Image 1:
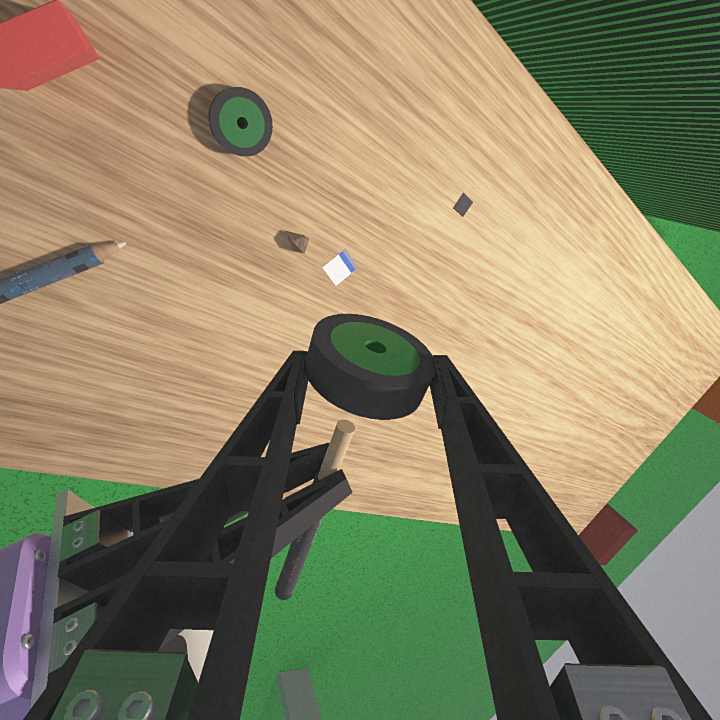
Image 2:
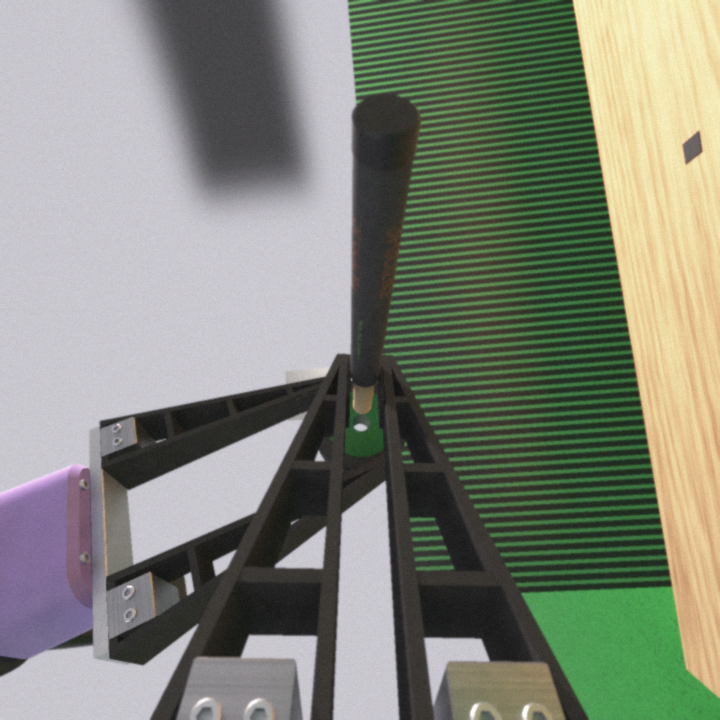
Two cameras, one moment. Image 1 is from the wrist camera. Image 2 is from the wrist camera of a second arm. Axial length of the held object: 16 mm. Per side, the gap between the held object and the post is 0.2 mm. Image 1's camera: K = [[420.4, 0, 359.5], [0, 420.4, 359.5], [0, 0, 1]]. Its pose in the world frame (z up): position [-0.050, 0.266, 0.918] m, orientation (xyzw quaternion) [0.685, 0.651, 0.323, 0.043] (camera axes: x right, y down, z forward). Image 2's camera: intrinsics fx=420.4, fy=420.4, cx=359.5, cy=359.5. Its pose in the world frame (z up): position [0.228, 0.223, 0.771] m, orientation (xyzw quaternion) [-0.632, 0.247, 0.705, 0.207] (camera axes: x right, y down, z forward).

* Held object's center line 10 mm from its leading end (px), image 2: (360, 428)
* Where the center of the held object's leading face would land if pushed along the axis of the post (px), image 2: (362, 405)
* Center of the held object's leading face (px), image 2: (360, 422)
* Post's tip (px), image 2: (362, 405)
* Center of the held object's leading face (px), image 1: (363, 378)
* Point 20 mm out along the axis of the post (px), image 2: (361, 419)
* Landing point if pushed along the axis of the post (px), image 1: (346, 425)

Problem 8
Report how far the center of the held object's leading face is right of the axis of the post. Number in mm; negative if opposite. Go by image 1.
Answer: 0.0
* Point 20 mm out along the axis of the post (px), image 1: (359, 390)
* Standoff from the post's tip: 25.9 mm
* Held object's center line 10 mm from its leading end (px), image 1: (371, 358)
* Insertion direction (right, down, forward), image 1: [-0.29, 0.80, 0.52]
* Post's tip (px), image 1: (346, 426)

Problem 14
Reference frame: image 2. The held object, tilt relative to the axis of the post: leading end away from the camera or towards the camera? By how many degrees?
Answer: 0°

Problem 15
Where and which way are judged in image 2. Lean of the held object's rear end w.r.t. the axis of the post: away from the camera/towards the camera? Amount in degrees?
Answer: 0°
